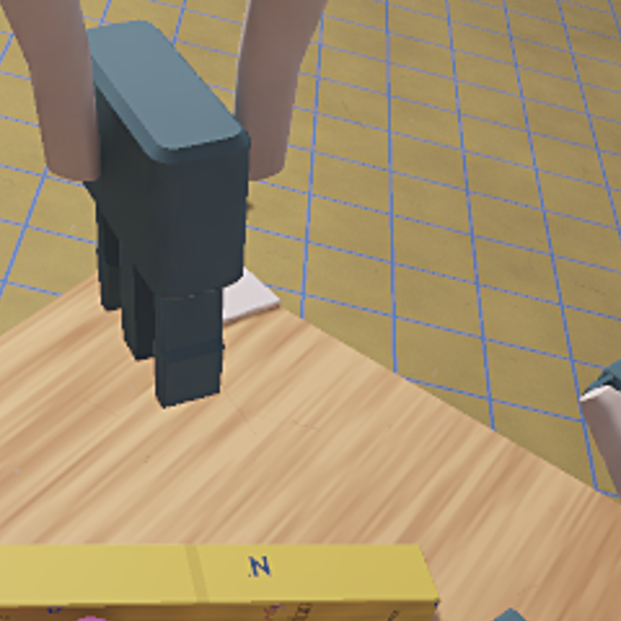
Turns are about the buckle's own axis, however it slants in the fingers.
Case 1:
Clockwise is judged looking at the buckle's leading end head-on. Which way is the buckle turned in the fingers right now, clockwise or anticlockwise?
Clockwise

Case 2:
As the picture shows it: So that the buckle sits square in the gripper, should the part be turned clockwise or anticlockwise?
Clockwise

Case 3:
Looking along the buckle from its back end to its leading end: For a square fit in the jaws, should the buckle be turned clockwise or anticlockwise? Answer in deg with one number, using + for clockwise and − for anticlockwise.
22

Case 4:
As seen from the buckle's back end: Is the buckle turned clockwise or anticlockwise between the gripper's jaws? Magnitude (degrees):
22° anticlockwise
